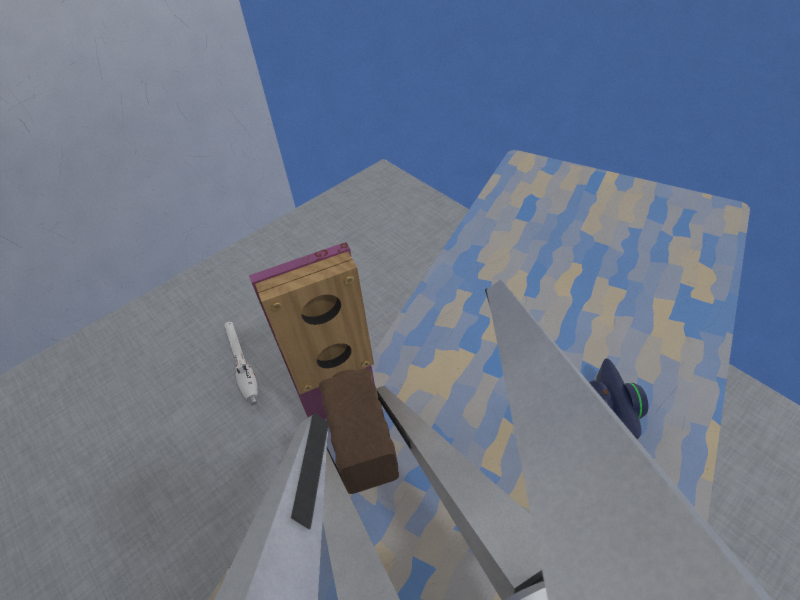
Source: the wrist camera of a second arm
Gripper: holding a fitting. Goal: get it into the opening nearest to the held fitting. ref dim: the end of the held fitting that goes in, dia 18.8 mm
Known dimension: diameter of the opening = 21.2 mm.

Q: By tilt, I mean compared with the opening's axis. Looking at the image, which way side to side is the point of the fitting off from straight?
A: Right
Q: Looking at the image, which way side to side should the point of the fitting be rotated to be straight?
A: Left
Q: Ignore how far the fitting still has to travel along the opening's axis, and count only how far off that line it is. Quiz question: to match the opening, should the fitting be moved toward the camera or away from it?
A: Away from it
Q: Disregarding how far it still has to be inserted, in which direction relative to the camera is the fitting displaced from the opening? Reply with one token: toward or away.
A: toward
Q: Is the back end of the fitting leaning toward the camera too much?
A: Yes
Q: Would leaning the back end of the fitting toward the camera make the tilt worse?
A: Yes
